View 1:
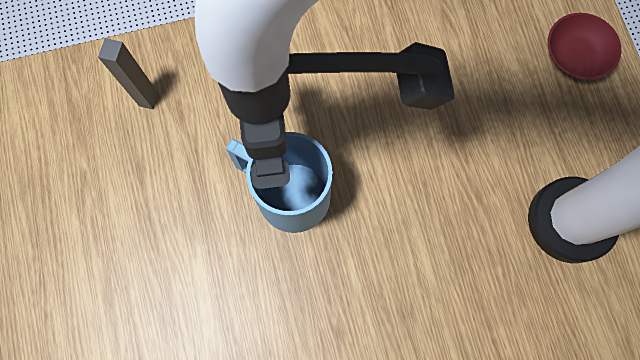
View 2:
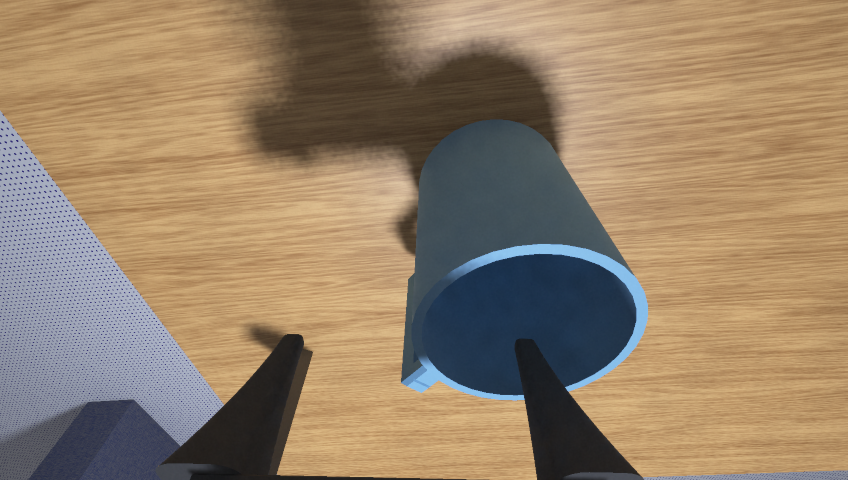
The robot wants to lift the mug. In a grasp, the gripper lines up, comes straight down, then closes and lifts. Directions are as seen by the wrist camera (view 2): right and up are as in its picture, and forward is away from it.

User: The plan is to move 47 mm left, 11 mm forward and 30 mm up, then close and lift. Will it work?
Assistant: No

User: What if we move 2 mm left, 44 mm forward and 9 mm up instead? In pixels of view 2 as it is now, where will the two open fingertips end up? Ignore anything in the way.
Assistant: (326, 297) and (489, 300)

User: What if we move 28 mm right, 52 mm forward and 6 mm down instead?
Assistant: (390, 325) and (546, 328)
